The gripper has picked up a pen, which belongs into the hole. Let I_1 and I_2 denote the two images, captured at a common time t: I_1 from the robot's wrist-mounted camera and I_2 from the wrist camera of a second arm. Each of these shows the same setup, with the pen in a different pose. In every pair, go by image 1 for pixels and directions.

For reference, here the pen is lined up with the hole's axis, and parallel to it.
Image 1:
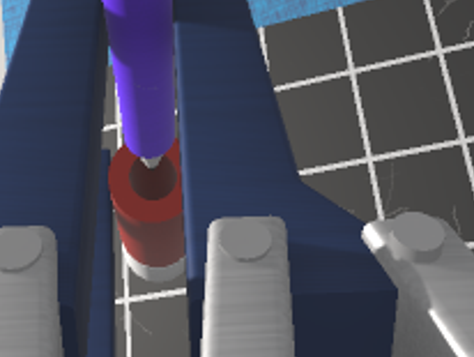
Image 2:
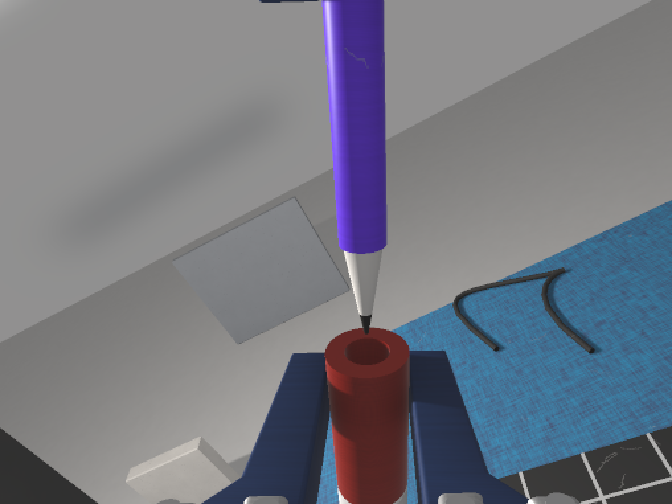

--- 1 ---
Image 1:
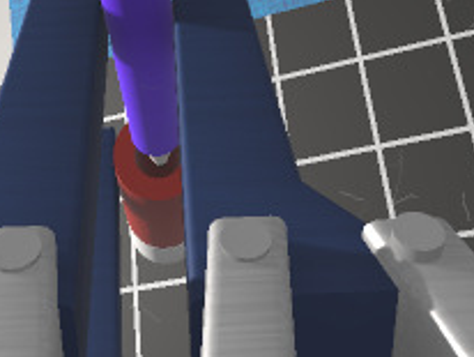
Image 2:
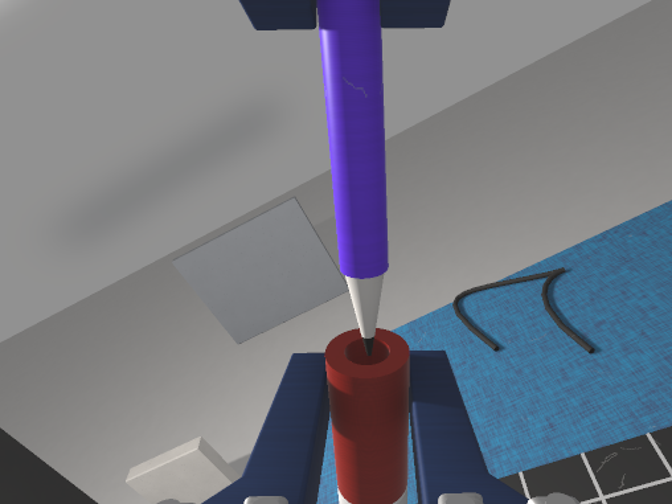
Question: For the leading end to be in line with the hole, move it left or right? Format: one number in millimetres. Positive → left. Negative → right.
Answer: 0

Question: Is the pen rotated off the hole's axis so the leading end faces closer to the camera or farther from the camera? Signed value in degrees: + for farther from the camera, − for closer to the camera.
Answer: 0
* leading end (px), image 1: [161, 165]
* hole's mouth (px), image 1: [158, 153]
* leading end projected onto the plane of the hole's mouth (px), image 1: [161, 167]

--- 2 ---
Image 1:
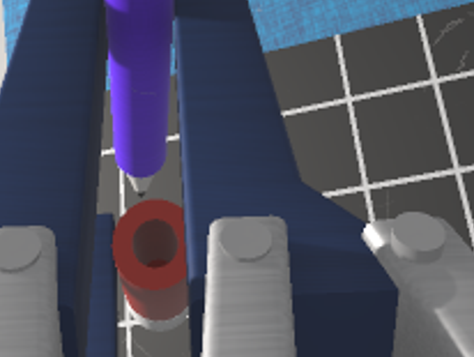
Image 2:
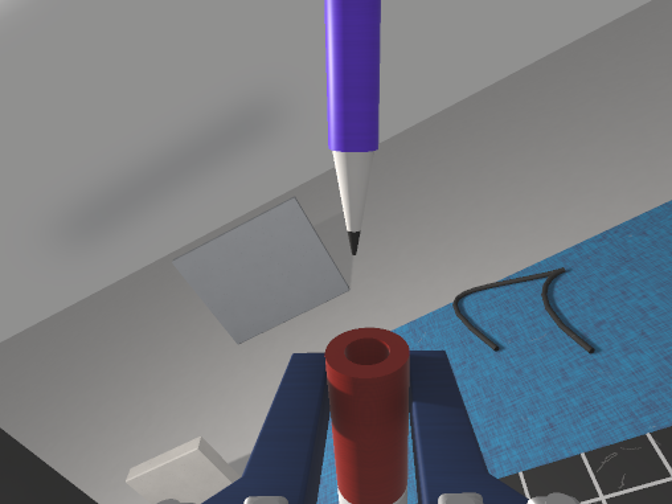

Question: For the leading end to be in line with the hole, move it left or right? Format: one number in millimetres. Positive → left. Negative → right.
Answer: -2

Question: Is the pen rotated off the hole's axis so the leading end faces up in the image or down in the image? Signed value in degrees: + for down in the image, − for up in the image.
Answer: 5
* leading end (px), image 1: [141, 195]
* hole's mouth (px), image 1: [155, 243]
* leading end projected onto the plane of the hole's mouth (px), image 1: [144, 222]

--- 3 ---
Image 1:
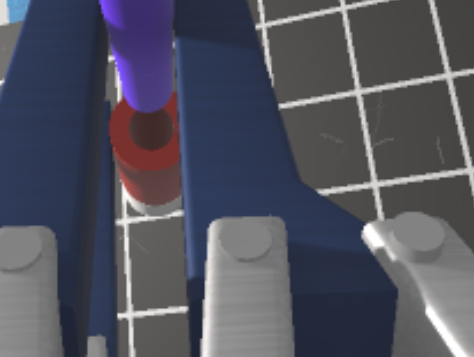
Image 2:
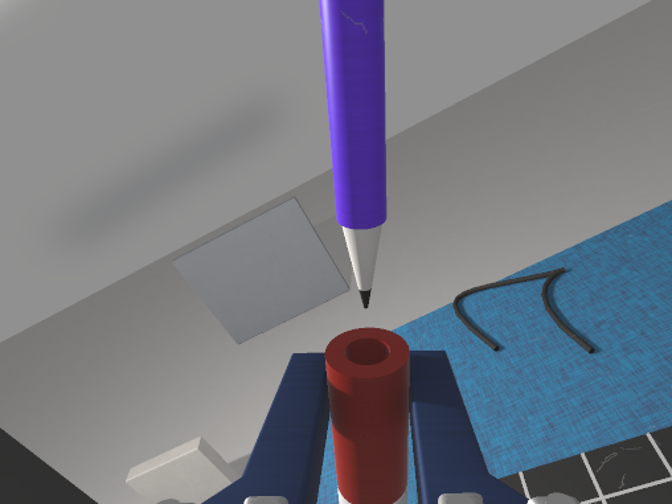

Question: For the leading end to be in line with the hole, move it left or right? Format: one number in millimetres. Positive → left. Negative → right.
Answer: 0

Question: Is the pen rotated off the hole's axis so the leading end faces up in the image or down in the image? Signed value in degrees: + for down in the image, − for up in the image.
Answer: -6
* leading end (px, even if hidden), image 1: [150, 107]
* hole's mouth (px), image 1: [151, 127]
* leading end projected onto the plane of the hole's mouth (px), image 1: [151, 120]

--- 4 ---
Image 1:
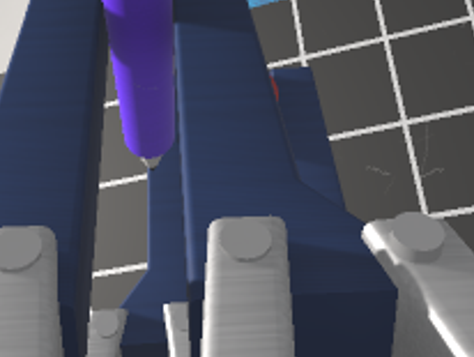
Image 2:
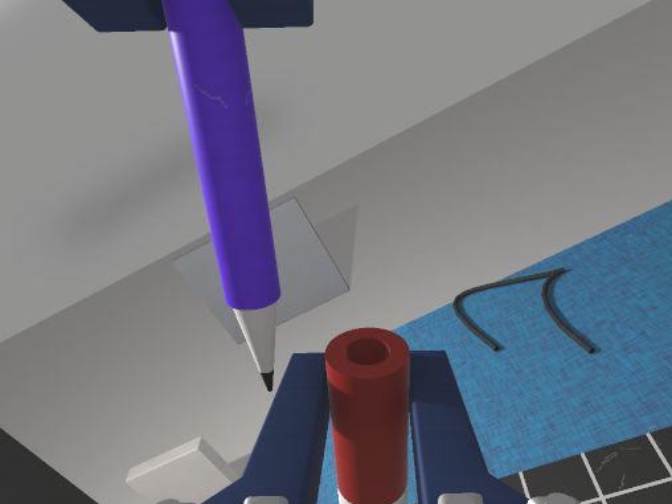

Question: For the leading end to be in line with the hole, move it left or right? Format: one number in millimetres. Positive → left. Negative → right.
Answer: -18

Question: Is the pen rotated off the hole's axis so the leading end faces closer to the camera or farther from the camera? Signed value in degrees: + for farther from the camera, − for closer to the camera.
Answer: 0
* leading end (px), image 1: [152, 168]
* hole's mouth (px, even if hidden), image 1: [235, 97]
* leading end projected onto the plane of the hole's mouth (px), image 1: [152, 171]

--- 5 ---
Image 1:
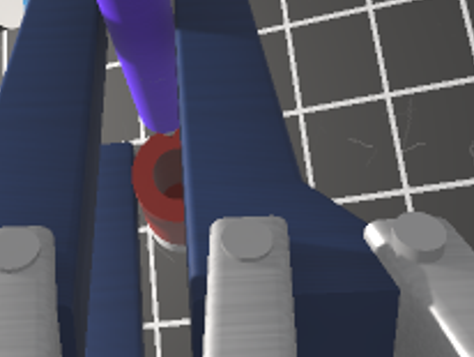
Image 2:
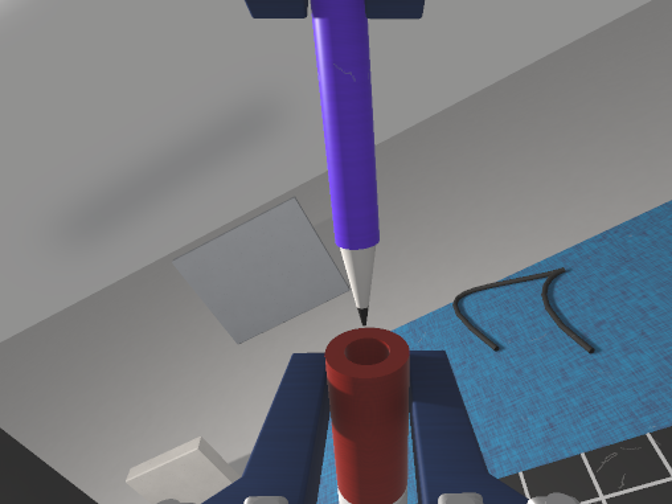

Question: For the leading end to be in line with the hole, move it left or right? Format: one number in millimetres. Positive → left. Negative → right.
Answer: -1

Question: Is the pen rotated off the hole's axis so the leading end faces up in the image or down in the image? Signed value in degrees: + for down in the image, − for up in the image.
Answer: 1
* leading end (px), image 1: [170, 134]
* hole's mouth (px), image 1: [177, 173]
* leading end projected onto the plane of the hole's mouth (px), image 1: [171, 136]
